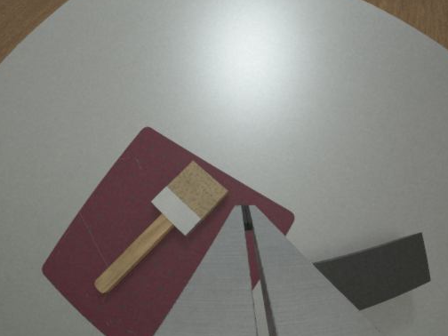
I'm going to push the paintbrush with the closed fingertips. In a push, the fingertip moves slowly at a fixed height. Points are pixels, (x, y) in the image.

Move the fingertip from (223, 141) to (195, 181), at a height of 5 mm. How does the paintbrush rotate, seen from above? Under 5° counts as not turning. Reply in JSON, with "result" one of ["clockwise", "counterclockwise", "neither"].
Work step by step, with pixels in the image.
In the image, it goes mostly down.
The center of mass is at (168, 220).
The push's line passes through the center of mass.
Pushing down, through the center of mass, slides it with almost no turn.
Answer: {"result": "neither"}
